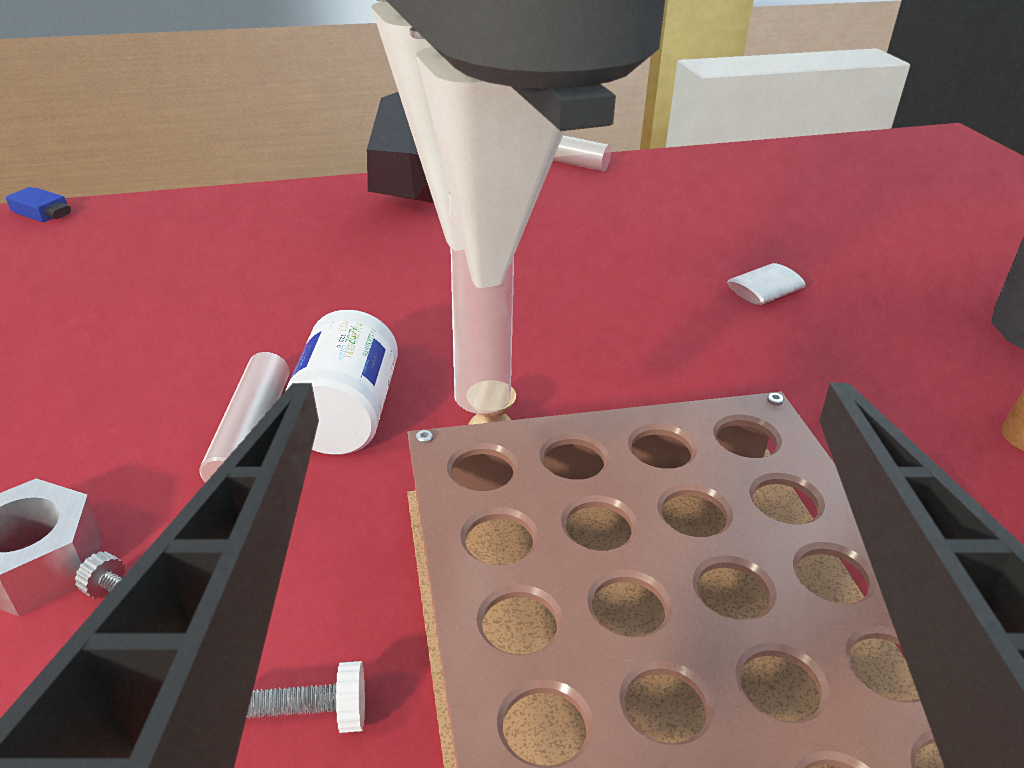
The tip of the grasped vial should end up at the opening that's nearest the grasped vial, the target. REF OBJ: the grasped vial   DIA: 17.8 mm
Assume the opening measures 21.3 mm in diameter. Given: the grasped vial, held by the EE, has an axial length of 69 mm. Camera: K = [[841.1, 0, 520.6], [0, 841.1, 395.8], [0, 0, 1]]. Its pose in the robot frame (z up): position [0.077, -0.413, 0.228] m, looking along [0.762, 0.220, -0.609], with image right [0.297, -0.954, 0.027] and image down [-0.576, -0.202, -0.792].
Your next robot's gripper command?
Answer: It's lined up and straight, so slide it straight in.
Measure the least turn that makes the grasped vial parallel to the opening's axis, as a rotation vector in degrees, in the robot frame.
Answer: [0, 0, 0]
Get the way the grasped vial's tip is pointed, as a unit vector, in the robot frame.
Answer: [0.00, 0.00, -1.00]
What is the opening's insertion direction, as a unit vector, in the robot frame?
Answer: [0.00, 0.00, -1.00]
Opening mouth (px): (482, 466)
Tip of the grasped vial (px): (482, 398)
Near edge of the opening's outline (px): (482, 487)
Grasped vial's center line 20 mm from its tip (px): (482, 346)
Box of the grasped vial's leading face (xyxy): [457, 383, 507, 413]
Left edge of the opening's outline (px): (451, 466)
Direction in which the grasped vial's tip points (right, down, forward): [-0.03, 0.79, 0.61]
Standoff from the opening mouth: 29.2 mm
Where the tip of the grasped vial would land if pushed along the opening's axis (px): (482, 466)
